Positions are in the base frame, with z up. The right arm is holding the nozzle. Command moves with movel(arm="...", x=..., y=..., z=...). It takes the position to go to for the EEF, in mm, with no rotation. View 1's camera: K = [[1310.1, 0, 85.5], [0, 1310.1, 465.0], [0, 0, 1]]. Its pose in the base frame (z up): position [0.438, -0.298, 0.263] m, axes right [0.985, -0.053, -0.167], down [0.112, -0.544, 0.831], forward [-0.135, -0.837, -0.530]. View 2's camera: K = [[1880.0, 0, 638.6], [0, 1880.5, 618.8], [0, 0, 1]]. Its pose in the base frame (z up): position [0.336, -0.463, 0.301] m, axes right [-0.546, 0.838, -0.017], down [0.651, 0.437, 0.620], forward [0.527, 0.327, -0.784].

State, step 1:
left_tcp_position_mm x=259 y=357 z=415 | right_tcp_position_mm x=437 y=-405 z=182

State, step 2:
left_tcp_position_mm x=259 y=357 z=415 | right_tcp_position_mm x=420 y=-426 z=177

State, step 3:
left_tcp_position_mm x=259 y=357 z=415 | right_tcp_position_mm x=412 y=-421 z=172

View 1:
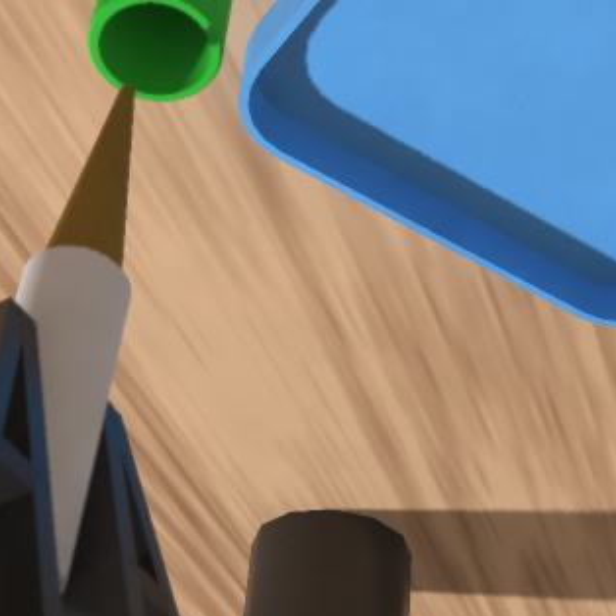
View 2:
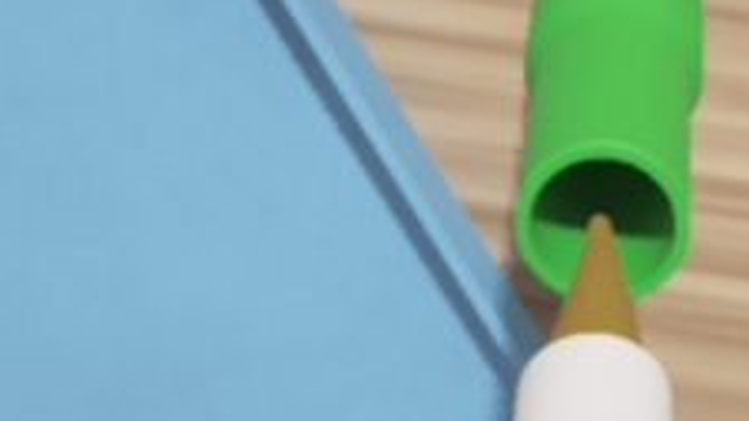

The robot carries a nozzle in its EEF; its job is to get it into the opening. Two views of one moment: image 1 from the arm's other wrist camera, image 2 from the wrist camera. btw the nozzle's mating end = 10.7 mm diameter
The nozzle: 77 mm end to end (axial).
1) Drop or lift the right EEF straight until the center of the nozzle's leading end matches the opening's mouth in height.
movel(arm="right", x=412, y=-421, z=166)
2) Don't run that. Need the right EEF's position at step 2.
x=420 y=-426 z=177
